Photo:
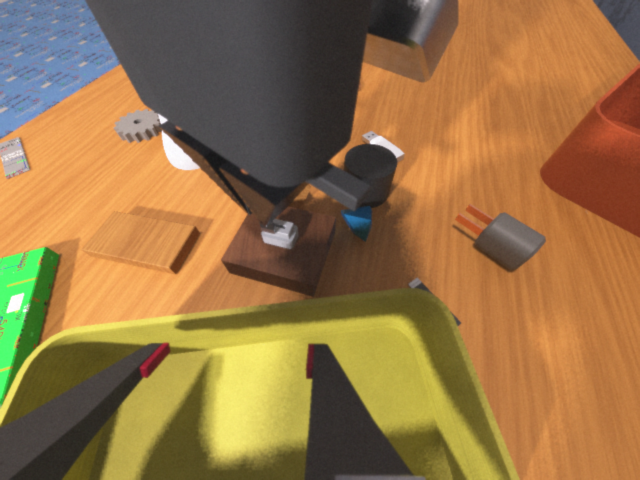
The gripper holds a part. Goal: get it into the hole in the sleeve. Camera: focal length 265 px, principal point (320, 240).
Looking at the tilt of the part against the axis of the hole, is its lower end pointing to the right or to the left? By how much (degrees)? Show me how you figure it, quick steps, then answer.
Lower end at (268, 231)
10 mm back along its center line: (266, 222)
If it were straight, that would be at (265, 221)
The difference has a component of 0.6 px to the right
At about 1.8 px/mm, that's 0.6 / 1.8 = 0.3 mm
Its back end leans asin(0.3 / 10) = 2° that way, so its lower end points to the left
Answer: Left, 2°
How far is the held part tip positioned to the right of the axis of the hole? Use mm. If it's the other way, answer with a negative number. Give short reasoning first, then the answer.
Lower end at (268, 231), hole at (278, 225)
Gap along the axis ≈ 0.4 mm
Pushed straight in, it lands at (268, 232)
Its miss has a component of 11.0 px to the left
Scale that way ≈ 1.68 px/mm
Offset = 11.0 / 1.68 = 6.5 mm
Answer: -6.5
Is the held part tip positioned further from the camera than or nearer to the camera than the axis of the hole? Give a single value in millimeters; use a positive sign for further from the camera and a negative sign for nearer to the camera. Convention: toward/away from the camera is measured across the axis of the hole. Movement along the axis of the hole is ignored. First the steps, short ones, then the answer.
Lower end at (268, 231), hole at (278, 225)
Gap along the axis ≈ 0.4 mm
Pushed straight in, it lands at (268, 232)
Its miss has a component of 4.0 px nearer to the camera
Scale that way ≈ 1.31 px/mm
Offset = 4.0 / 1.31 = 3.1 mm
Answer: -3.1
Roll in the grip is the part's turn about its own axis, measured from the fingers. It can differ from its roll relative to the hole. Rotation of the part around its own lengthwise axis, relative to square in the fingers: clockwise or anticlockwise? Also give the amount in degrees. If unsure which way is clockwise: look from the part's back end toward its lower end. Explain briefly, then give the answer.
Across its lower end, its midline runs from (262, 230) to (275, 233)
Square in the fingers, that would run from (263, 228) to (273, 235)
So it's rolled about 24° anticlockwise
Answer: Anticlockwise, 24°
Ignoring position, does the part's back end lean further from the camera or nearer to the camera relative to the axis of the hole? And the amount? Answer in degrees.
Can't tell exactly from this view: somewhere between 18° nearer and 10° further. A closer look or another angle would help.
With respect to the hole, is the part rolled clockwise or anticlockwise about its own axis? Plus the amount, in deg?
Anticlockwise, 2°
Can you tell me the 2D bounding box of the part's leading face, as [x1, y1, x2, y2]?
[261, 229, 275, 234]
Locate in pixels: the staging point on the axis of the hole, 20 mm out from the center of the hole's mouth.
(272, 203)
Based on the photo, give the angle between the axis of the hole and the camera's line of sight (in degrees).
38°
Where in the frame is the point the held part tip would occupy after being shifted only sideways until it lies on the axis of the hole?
(278, 225)
